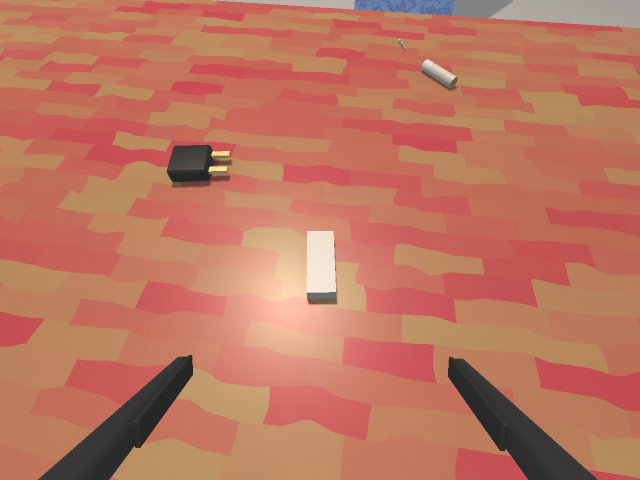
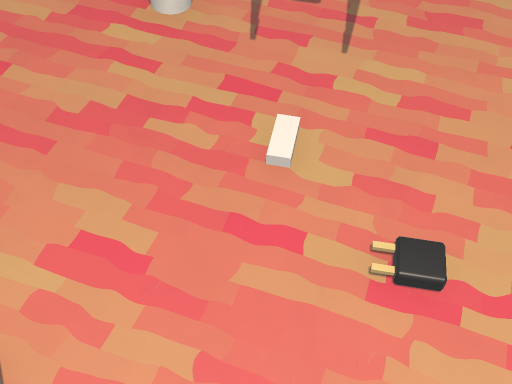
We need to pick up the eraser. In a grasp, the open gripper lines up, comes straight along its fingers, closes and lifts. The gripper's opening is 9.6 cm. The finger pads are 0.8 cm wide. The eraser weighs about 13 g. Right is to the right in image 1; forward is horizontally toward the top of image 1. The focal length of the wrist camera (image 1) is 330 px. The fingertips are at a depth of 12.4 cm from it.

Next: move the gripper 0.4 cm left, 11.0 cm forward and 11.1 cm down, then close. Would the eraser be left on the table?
No.

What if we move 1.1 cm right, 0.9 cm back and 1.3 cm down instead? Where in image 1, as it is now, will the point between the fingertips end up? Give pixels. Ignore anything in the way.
(349, 397)

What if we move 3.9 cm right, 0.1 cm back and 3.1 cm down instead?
(406, 381)

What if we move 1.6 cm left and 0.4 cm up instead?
(276, 363)

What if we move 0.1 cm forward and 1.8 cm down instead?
(320, 372)

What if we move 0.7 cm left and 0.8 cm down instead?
(301, 368)

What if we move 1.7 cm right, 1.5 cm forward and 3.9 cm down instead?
(354, 351)

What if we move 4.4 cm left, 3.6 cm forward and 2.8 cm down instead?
(233, 303)

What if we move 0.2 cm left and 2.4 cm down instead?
(316, 377)
